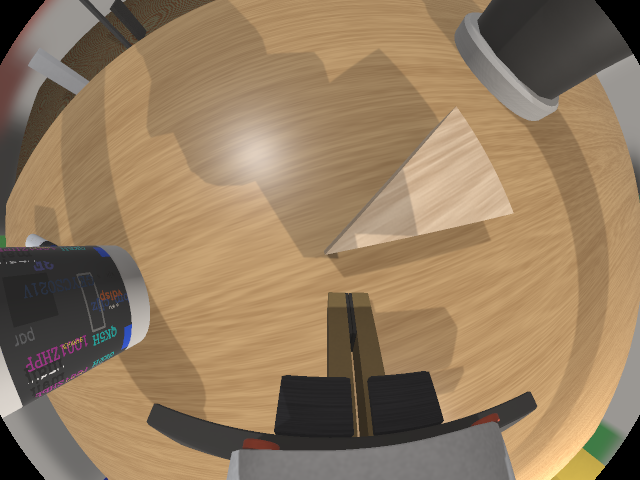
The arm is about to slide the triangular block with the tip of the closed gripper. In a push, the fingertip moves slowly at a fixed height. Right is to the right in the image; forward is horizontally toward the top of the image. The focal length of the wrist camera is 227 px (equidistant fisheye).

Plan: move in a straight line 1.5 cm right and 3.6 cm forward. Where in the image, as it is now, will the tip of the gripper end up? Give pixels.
(389, 202)

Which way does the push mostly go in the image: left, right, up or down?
up

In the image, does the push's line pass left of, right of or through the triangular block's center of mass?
Left of it

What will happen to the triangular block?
It slides, and turns clockwise by about 25° (seen from above).

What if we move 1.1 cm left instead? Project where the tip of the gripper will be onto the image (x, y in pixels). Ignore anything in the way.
(316, 303)

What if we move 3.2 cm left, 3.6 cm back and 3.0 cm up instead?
(246, 433)

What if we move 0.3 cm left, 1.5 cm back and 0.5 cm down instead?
(338, 335)
